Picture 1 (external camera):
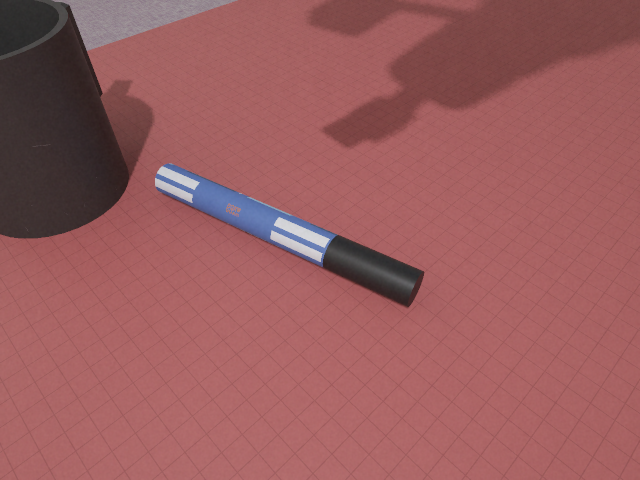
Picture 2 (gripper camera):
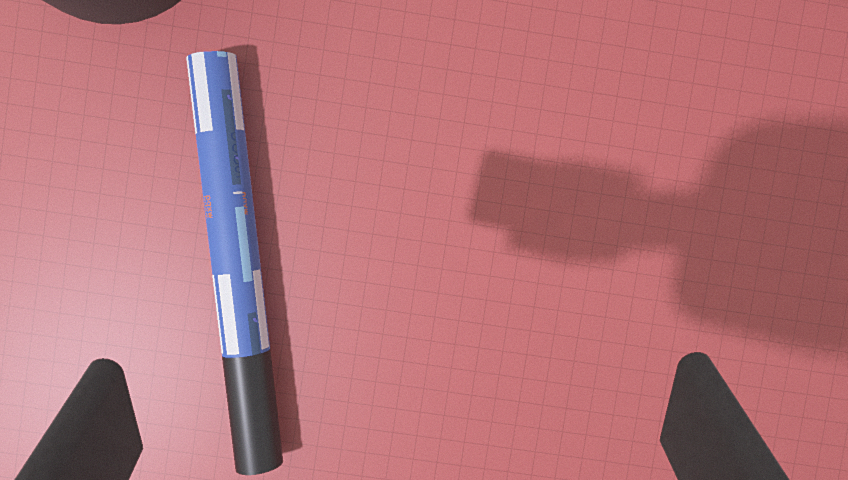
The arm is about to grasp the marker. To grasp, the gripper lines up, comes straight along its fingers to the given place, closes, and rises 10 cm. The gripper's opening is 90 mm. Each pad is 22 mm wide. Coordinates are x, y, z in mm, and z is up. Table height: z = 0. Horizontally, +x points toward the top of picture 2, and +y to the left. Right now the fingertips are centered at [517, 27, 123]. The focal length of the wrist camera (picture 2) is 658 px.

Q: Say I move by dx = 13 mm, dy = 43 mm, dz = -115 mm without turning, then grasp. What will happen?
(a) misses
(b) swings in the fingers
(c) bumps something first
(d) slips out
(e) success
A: e
